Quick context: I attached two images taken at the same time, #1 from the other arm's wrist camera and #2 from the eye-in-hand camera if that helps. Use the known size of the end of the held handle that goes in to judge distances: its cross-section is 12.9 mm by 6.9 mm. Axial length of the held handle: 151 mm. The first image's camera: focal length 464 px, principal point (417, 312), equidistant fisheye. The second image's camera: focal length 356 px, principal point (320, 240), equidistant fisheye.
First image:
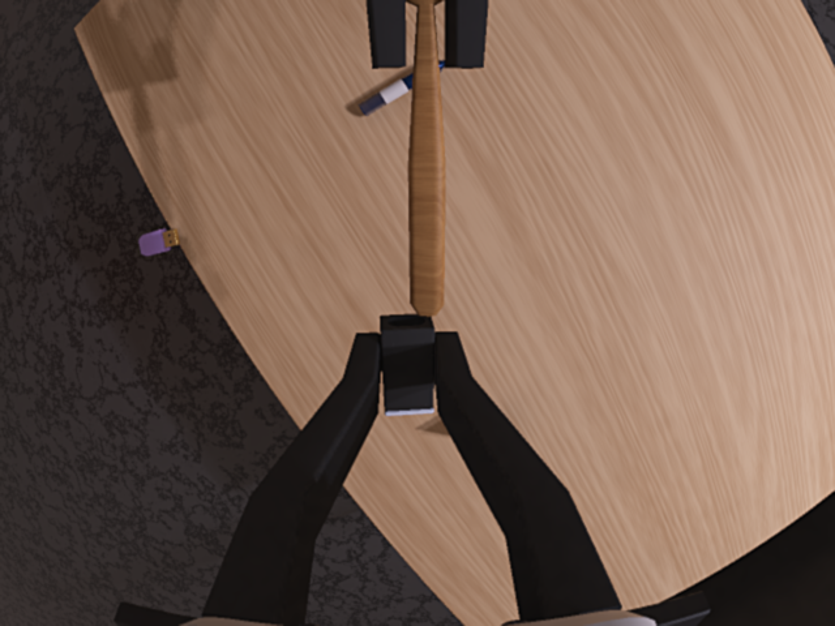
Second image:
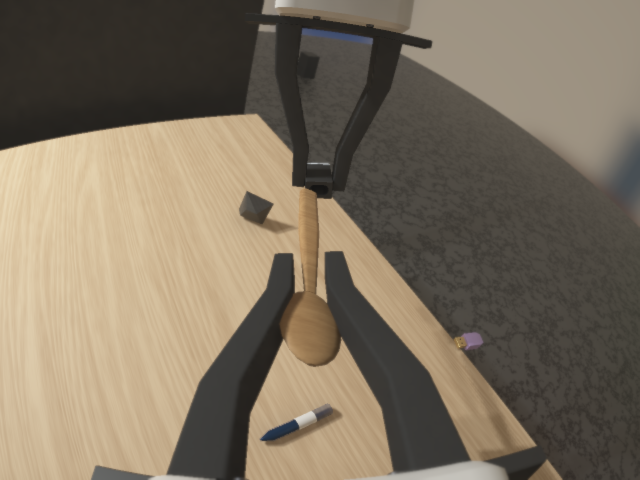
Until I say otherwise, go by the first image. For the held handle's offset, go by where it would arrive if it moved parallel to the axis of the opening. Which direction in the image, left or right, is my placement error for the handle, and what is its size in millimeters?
Right, 7.7 mm

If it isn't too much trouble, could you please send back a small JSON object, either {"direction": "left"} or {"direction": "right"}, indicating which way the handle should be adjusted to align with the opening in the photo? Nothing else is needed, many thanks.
{"direction": "left"}

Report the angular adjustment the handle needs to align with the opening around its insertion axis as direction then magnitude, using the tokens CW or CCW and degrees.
CCW 21

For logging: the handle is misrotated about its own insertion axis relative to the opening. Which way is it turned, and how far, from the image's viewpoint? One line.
clockwise 21 degrees

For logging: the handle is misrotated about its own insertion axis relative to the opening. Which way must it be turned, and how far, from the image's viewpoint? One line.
counterclockwise 21 degrees

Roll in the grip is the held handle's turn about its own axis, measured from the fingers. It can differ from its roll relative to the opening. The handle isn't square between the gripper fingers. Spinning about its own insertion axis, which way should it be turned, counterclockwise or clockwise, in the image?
counterclockwise

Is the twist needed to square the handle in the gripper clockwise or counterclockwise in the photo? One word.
counterclockwise

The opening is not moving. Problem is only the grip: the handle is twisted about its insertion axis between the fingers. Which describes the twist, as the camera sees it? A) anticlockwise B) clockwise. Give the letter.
B

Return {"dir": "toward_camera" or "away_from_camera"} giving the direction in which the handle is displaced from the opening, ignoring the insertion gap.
{"dir": "away_from_camera"}

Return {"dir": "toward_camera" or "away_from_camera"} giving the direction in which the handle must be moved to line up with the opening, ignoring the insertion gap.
{"dir": "toward_camera"}
